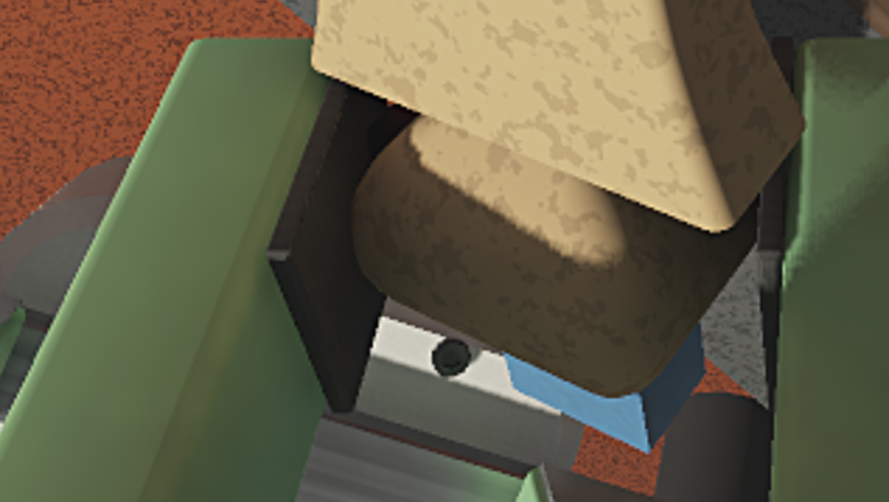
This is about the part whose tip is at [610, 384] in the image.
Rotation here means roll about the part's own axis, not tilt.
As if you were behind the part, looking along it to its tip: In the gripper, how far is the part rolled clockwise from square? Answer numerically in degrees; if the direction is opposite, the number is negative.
27.0

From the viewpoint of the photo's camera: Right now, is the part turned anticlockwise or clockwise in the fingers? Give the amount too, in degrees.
clockwise, 27.0 degrees
